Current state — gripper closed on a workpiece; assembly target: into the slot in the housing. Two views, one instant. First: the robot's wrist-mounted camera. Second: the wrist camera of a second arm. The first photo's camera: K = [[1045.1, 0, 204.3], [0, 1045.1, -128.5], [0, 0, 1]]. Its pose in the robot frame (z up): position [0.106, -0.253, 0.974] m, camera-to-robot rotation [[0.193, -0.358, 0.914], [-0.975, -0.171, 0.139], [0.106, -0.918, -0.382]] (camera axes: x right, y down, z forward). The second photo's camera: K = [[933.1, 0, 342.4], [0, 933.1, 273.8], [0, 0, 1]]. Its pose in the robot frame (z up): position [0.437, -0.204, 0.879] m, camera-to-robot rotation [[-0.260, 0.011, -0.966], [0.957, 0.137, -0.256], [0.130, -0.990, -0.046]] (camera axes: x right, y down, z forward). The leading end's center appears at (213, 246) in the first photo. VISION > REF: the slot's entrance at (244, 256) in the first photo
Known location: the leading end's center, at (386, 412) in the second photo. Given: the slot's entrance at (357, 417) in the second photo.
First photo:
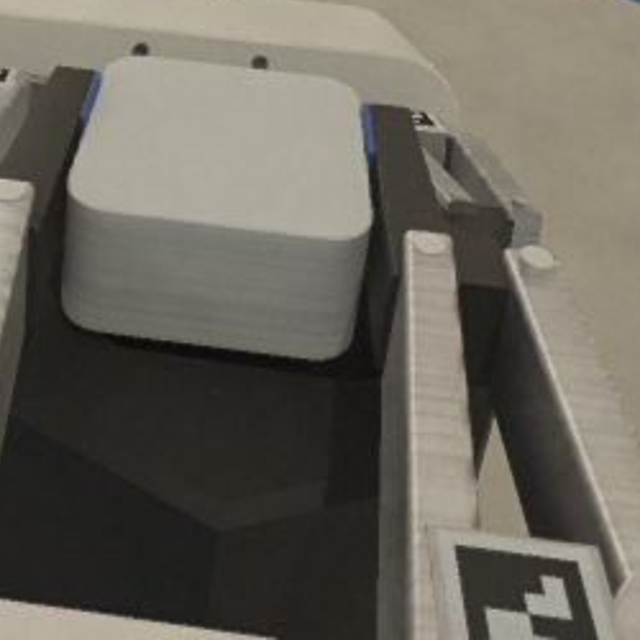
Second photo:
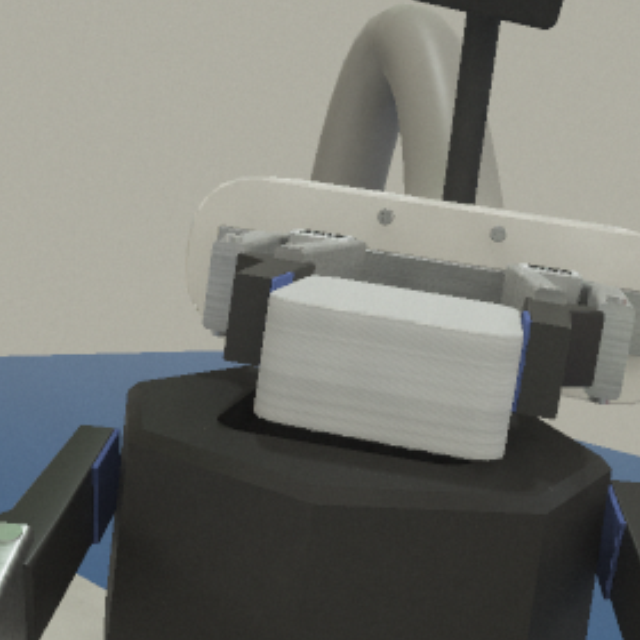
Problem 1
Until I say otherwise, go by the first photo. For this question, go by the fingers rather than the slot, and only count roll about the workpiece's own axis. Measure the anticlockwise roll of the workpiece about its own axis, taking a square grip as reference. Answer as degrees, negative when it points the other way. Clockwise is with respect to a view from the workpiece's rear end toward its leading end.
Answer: 0
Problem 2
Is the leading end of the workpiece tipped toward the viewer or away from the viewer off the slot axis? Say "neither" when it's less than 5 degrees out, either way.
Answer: neither
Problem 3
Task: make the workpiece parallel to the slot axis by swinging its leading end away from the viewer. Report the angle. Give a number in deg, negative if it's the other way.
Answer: 1
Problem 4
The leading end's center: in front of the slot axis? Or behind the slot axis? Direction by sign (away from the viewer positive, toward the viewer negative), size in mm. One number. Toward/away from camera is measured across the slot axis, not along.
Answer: -1.0
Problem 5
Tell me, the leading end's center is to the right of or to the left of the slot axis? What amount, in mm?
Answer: 5.7 mm left
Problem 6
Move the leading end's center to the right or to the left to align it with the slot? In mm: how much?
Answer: 5.7 mm right
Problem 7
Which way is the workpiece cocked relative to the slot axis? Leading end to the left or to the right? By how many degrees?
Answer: 1 degree right
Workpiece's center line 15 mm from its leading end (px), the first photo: (221, 174)
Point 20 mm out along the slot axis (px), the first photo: (259, 162)
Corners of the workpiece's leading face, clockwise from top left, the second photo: (244, 418), (298, 370), (502, 407), (503, 467)
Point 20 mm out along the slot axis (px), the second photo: (370, 320)
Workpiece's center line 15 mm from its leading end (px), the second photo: (397, 340)
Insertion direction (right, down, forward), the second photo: [-0.12, 0.99, 0.09]
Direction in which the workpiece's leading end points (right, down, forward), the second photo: [-0.14, 0.98, 0.11]
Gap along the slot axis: 1.9 mm
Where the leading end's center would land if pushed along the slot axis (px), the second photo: (385, 421)
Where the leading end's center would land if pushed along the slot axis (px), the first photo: (212, 255)
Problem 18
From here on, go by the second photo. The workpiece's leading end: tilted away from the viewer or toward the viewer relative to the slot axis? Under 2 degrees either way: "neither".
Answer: neither
